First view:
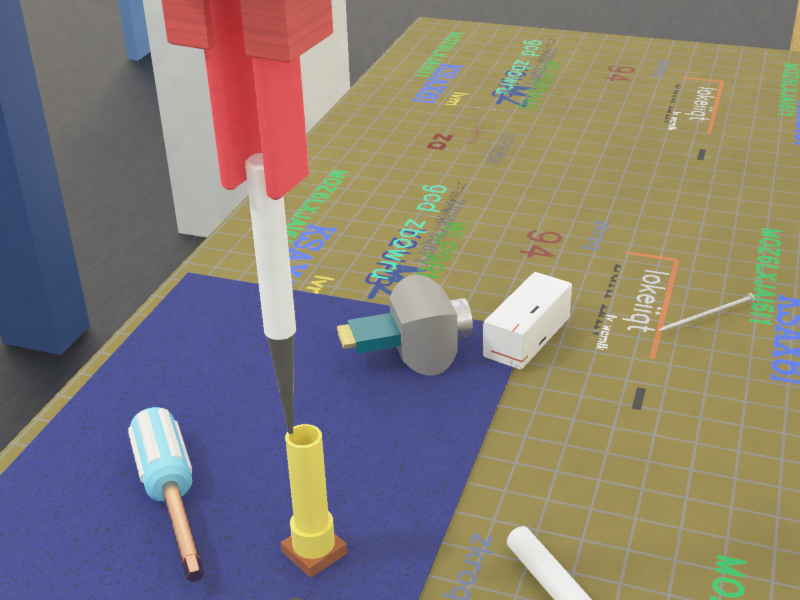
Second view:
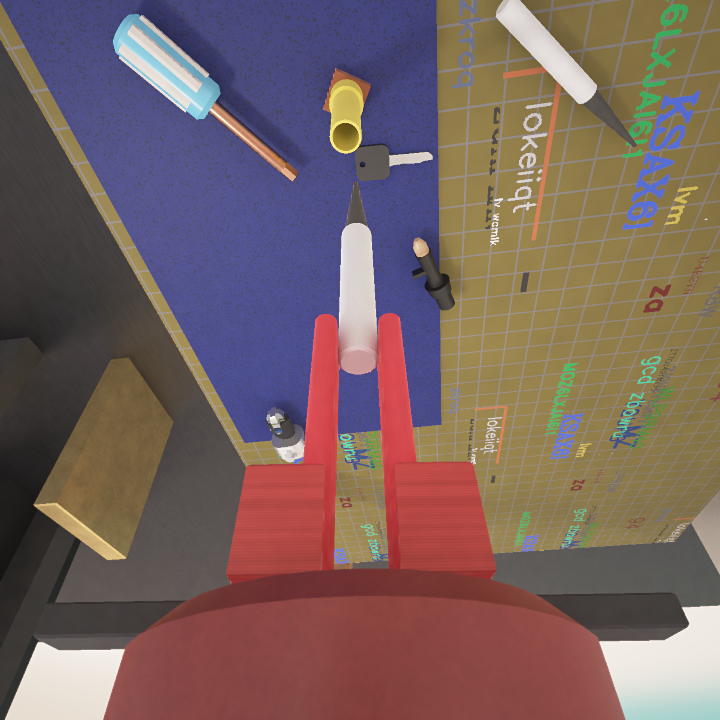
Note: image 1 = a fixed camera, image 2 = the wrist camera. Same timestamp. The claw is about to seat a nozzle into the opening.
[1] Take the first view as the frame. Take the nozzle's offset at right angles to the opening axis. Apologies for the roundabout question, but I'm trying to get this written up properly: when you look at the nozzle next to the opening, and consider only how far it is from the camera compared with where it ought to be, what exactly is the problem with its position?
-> It's too close to the camera
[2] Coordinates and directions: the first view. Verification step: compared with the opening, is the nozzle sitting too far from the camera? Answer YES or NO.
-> NO
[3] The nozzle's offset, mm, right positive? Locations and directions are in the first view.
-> -5.4 mm
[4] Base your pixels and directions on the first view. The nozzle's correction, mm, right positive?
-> 5.4 mm
